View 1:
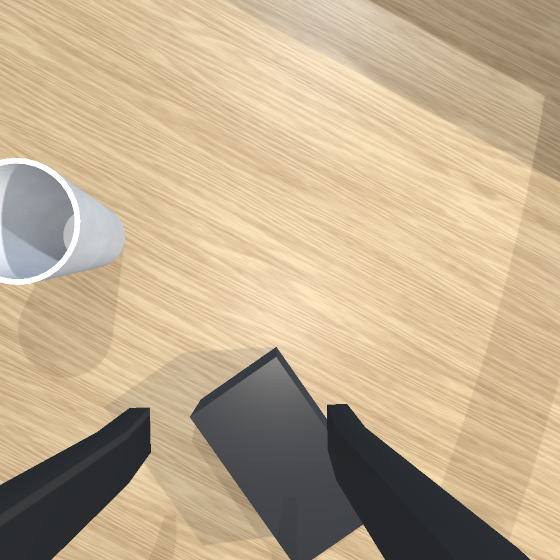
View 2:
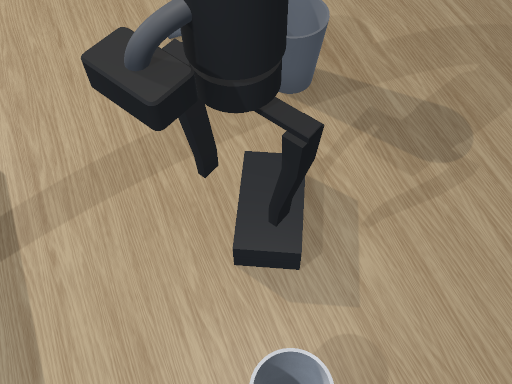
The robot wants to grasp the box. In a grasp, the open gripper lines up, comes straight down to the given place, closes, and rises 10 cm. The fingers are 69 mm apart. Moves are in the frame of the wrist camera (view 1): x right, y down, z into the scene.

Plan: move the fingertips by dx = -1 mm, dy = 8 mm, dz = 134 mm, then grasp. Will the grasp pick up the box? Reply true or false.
false

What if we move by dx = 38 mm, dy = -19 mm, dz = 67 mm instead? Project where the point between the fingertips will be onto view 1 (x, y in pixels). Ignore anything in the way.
[319, 349]

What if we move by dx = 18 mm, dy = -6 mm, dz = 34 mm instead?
[284, 390]

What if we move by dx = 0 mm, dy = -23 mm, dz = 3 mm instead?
[239, 369]

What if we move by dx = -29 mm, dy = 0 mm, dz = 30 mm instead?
[183, 404]
